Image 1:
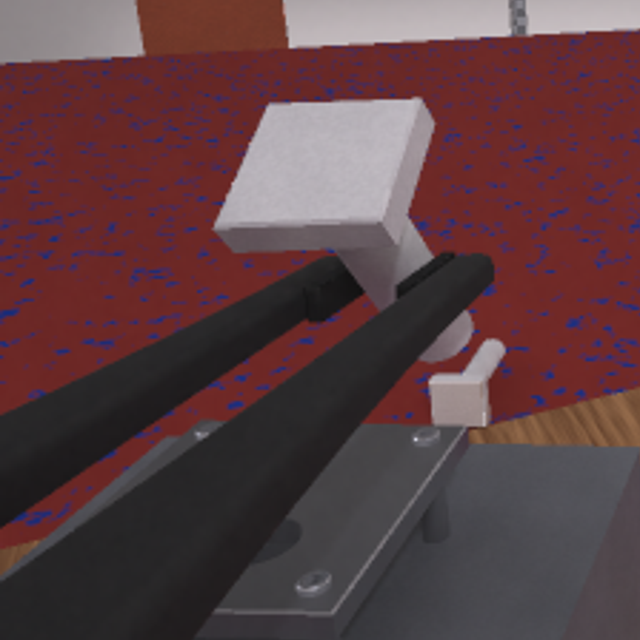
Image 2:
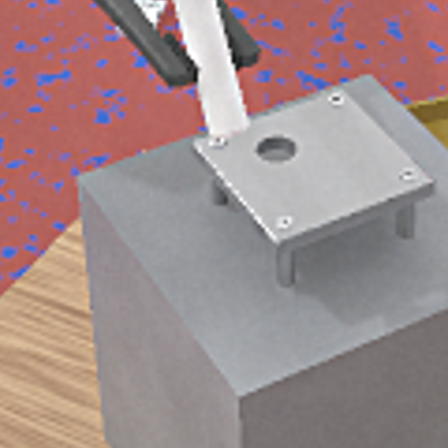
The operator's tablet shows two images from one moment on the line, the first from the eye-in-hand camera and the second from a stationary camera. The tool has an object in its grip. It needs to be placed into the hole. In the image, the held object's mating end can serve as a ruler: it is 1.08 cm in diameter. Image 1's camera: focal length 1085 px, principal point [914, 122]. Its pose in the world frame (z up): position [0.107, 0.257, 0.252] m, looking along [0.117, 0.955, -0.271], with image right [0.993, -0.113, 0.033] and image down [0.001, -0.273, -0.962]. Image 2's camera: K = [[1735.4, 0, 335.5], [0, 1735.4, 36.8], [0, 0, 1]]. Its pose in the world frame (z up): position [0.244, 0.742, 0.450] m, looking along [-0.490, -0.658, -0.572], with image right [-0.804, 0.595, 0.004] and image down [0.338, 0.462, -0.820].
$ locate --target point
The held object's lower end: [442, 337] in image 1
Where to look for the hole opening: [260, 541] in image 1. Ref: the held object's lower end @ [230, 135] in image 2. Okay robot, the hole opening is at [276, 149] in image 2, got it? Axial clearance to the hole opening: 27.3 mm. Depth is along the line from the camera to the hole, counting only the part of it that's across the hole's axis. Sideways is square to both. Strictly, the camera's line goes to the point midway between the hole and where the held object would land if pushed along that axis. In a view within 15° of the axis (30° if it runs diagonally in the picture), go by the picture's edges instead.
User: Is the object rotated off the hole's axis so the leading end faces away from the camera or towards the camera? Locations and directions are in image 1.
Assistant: Away
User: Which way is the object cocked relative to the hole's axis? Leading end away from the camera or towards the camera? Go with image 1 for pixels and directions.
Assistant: Away
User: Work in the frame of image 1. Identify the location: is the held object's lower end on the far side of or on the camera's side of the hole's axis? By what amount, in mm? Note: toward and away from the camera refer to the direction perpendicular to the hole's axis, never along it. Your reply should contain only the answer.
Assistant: Far side, 4.9 mm
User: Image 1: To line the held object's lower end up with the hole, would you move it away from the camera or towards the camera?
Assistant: Towards
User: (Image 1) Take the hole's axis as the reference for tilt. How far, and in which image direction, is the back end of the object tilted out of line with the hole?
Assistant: 17° to the left
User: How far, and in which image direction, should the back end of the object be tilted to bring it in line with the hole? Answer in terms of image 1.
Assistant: 17° to the right
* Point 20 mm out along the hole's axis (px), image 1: [243, 431]
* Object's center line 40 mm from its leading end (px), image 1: [349, 200]
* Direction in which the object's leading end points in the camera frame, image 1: [0.00, 0.64, 0.77]
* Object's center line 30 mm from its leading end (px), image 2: [201, 26]
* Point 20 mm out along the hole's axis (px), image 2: [275, 93]
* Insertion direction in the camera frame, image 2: [0.00, 0.82, 0.57]
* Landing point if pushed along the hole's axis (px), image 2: [233, 213]
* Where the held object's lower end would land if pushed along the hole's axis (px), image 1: [455, 476]
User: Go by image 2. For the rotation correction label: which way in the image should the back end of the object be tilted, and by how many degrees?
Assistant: Right, 13°
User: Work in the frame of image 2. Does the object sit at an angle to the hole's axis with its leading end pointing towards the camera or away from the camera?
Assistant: Towards
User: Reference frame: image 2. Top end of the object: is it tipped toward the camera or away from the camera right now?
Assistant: away
